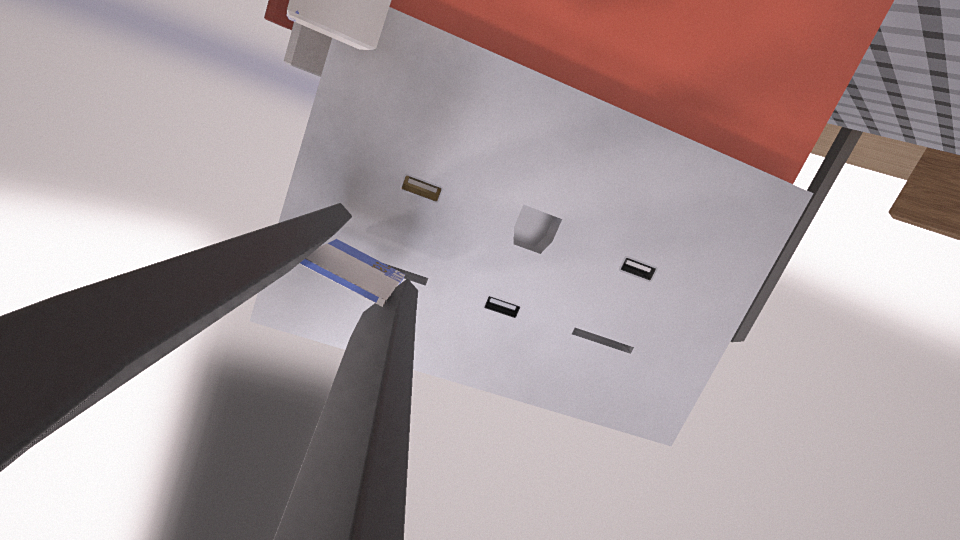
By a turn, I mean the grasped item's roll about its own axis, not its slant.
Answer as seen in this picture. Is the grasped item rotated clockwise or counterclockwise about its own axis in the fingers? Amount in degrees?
counterclockwise, 23°
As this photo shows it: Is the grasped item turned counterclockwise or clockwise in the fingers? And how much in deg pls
counterclockwise, 23°
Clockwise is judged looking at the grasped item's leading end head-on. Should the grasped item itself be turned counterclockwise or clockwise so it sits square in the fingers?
counterclockwise
